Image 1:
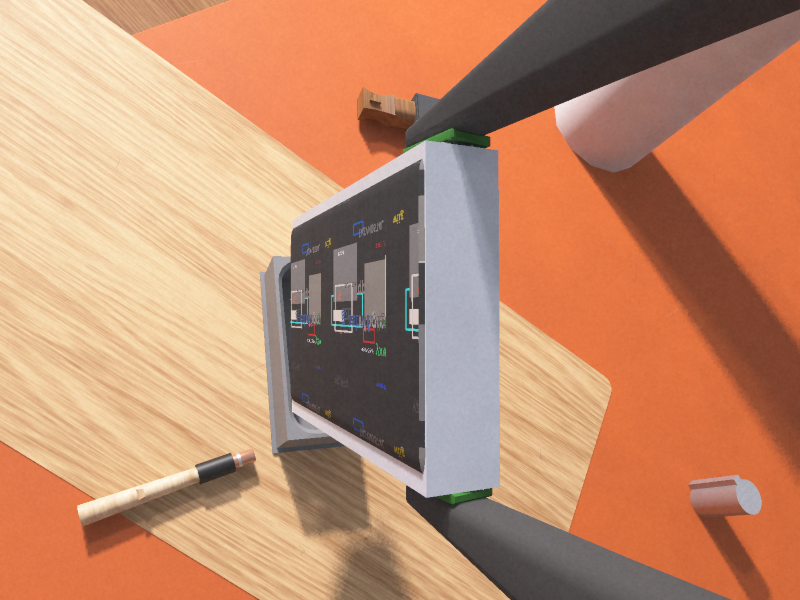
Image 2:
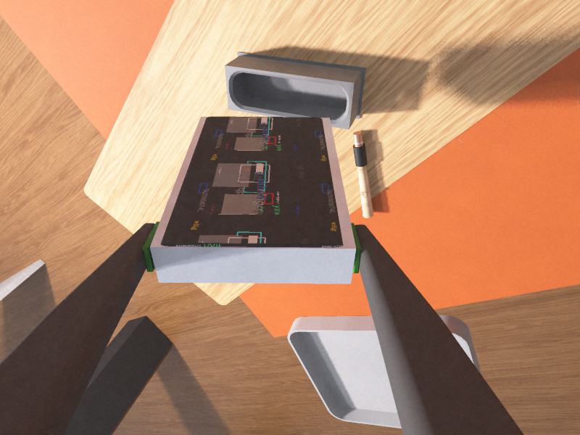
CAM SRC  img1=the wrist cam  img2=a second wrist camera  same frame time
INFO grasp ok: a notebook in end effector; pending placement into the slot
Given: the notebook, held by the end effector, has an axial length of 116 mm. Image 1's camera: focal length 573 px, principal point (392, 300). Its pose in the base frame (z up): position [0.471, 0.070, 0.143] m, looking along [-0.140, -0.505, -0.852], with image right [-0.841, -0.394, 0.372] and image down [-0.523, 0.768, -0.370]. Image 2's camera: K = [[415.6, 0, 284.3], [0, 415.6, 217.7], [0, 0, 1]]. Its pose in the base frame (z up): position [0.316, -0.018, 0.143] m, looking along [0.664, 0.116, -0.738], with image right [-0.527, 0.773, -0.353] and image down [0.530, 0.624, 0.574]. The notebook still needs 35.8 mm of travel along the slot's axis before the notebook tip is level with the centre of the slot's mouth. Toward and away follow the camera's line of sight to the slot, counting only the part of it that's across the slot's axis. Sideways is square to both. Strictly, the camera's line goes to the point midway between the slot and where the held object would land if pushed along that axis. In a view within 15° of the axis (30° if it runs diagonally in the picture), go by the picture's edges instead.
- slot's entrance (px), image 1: (312, 342)
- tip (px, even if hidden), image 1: (314, 314)
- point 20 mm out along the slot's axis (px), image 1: (324, 327)
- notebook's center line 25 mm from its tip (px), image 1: (334, 314)
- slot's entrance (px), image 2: (286, 97)
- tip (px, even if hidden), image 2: (264, 131)
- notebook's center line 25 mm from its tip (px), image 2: (262, 151)
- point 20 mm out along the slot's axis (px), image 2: (275, 108)
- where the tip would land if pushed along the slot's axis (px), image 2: (285, 109)
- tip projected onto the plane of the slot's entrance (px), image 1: (294, 341)
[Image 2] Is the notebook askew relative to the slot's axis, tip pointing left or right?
left
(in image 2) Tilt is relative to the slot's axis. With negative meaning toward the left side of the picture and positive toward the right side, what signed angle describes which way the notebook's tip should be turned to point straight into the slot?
+15°
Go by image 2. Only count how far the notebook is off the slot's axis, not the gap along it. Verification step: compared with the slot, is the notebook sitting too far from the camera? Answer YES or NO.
YES
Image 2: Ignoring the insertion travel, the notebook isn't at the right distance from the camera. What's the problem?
It's too far from the camera.
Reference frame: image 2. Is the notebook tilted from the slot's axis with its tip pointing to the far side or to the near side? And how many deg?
14° to the far side
